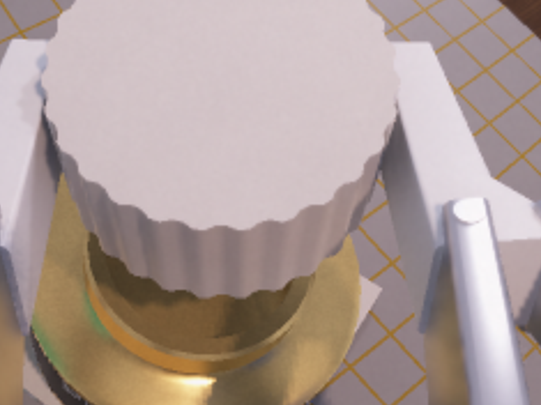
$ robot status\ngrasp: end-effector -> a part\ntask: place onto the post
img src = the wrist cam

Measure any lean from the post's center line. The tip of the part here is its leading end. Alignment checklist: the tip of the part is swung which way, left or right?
right
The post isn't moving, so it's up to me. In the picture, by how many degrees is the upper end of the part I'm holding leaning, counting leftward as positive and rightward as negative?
8°
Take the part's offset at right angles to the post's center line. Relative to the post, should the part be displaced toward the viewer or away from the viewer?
Toward the viewer
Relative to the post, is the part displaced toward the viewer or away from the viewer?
Away from the viewer
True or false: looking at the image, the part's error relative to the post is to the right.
False
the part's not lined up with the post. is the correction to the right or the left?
to the right
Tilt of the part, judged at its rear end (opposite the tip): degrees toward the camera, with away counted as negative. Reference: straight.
2°
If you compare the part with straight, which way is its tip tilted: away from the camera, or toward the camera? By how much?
Away from the camera, 2 degrees
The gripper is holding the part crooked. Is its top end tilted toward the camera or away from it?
toward
